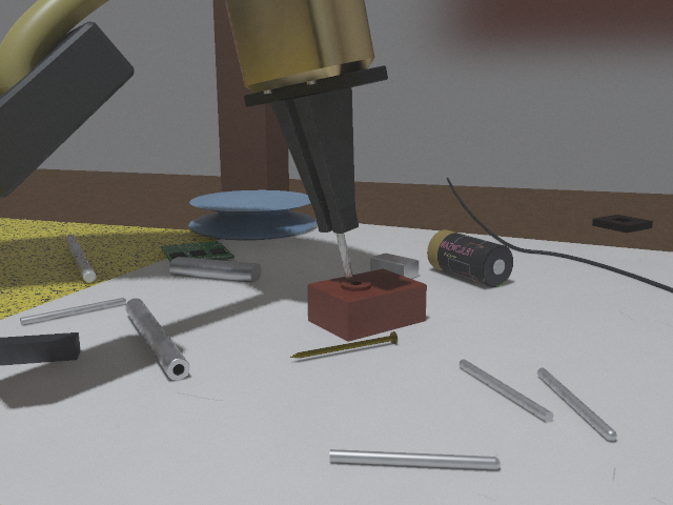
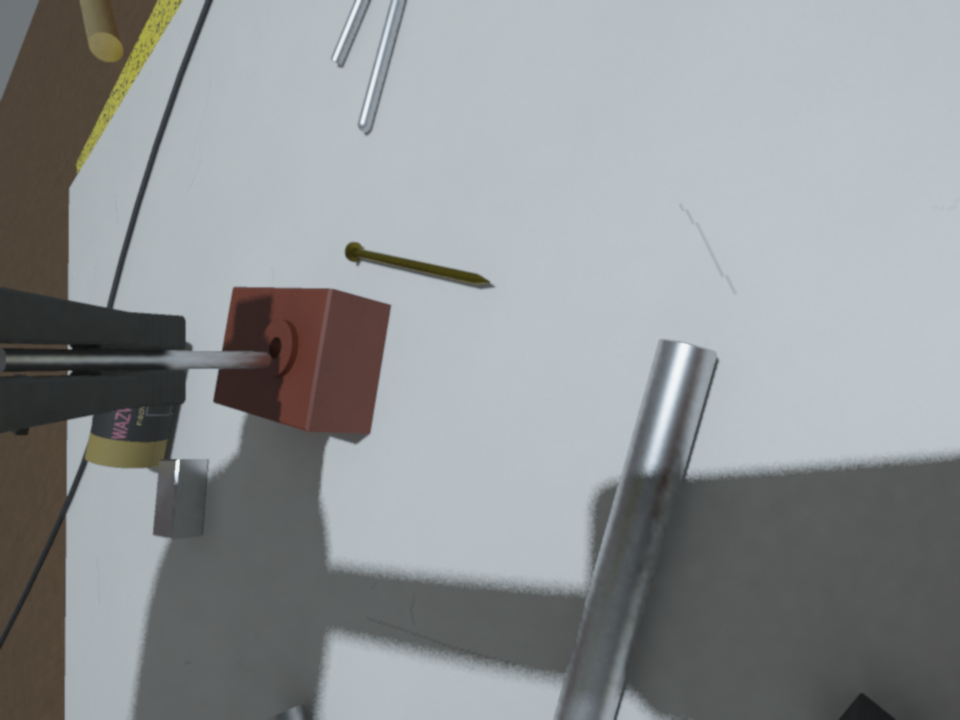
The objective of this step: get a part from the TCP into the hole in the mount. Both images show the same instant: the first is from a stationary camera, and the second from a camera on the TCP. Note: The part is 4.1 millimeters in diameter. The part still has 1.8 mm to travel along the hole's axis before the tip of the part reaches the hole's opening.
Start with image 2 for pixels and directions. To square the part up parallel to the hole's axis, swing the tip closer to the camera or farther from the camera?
closer

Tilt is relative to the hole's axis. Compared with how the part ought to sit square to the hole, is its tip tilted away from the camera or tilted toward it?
Away from the camera

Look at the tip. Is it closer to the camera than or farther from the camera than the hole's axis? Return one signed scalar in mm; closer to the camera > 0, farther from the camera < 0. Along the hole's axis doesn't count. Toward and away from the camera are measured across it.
2

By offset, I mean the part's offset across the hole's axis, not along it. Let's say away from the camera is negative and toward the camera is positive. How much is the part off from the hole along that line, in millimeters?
+2 mm

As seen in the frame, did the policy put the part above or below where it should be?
Below

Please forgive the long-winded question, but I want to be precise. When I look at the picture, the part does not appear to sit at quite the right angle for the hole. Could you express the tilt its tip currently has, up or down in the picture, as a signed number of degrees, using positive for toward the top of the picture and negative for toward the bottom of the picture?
+7°
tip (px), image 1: [349, 278]
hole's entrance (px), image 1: [355, 283]
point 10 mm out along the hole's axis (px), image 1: [356, 263]
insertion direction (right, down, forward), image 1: [0.00, 0.97, 0.25]
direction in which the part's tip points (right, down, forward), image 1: [0.20, 0.95, 0.24]
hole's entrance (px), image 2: [275, 347]
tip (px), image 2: [269, 360]
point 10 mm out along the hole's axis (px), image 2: [238, 341]
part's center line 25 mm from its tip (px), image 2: [173, 360]
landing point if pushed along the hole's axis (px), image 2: [276, 360]
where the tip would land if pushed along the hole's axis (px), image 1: [349, 282]

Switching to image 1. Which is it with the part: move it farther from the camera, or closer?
Move it closer to the camera, 2 mm.

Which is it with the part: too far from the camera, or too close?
Too far from the camera, 2 mm.

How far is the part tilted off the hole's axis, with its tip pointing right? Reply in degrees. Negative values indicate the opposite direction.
11

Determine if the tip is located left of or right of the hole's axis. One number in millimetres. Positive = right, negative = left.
-3

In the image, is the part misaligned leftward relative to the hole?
Yes
